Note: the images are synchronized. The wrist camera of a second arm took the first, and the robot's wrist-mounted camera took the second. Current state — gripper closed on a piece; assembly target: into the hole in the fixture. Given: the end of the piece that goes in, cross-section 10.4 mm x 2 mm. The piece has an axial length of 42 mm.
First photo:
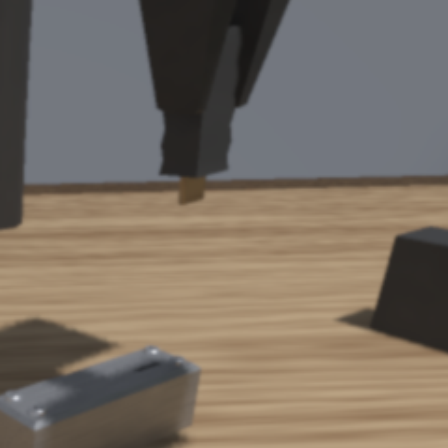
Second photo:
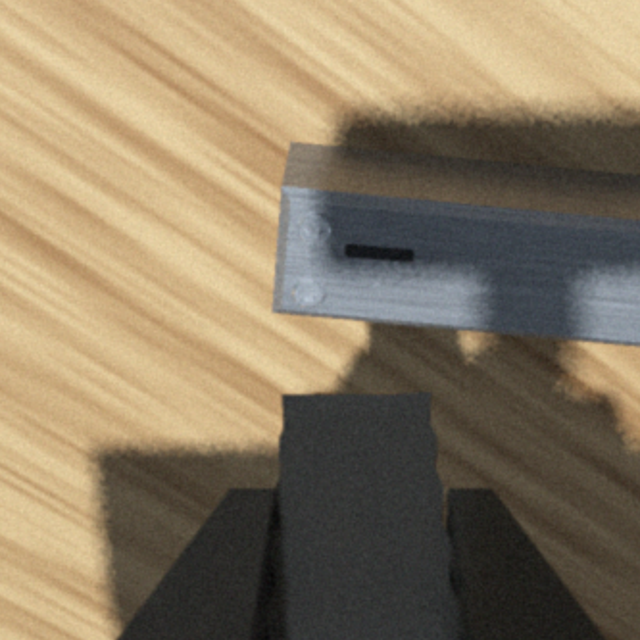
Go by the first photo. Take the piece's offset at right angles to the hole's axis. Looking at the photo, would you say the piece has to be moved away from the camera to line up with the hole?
Yes

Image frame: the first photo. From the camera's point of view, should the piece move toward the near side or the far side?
Toward the far side.

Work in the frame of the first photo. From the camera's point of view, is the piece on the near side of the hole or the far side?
The near side.

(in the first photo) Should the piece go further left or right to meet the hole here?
left

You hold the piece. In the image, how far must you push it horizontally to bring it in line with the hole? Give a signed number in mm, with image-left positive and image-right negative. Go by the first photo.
+6.2 mm

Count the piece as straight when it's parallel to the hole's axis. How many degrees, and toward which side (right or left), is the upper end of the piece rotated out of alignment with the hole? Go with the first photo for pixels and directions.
3° to the left
